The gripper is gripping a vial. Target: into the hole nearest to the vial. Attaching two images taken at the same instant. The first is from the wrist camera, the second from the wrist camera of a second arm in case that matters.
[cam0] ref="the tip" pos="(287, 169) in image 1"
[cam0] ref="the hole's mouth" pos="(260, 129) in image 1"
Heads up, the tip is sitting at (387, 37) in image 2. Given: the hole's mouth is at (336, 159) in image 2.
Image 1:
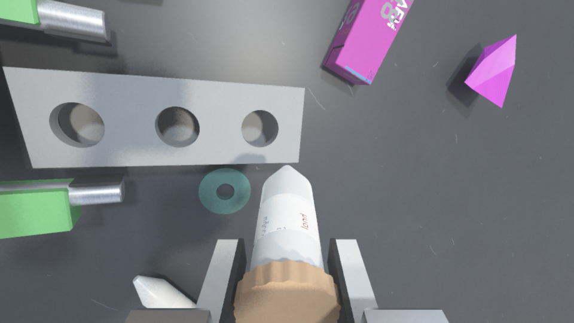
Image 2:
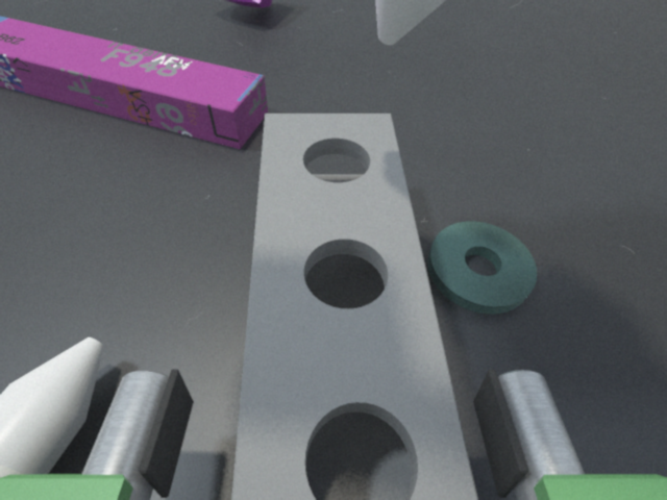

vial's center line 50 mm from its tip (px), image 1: (287, 246)
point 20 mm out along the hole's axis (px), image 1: (266, 136)
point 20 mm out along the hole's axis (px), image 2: (339, 109)
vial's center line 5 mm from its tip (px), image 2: (393, 22)
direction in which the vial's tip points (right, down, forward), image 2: [-0.23, 0.38, 0.90]
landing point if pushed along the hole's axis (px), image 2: (372, 144)
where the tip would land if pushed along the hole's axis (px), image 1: (271, 149)
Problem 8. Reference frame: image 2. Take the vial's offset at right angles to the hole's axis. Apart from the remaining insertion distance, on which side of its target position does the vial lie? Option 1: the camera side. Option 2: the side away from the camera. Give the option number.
2
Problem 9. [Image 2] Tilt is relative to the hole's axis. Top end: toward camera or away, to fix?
away
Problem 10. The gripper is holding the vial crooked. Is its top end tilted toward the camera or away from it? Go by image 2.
toward
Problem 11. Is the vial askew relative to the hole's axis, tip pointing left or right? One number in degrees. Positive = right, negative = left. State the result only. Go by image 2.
-13
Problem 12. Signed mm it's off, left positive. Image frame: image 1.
-6.9 mm
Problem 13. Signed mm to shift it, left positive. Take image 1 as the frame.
6.9 mm
